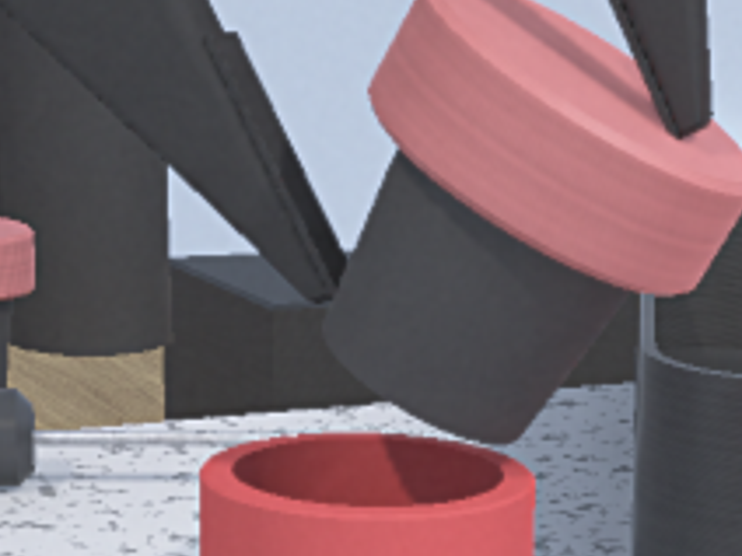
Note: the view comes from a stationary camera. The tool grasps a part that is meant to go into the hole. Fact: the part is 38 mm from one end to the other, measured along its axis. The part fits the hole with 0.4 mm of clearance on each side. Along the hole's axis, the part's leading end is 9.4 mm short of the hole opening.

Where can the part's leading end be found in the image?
[424, 378]
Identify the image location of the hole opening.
[369, 471]
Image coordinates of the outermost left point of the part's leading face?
[322, 326]
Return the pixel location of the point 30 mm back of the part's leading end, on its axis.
[561, 141]
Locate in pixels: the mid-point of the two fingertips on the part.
[510, 217]
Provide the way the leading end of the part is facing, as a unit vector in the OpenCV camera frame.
[-0.53, 0.76, 0.36]
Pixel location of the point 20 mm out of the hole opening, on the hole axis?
[370, 284]
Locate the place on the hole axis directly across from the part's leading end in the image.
[369, 385]
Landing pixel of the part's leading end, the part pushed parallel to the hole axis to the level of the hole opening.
[422, 462]
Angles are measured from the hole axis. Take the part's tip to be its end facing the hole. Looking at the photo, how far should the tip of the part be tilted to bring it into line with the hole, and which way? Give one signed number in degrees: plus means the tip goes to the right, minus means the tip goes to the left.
27°
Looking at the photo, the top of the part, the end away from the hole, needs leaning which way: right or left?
left
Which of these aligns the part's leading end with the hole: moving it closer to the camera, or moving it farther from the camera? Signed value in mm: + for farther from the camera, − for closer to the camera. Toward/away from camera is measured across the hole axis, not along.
-4.1
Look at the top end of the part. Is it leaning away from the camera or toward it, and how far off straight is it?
Toward the camera, 10 degrees
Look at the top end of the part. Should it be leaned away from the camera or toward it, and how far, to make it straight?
Away from the camera, 10 degrees
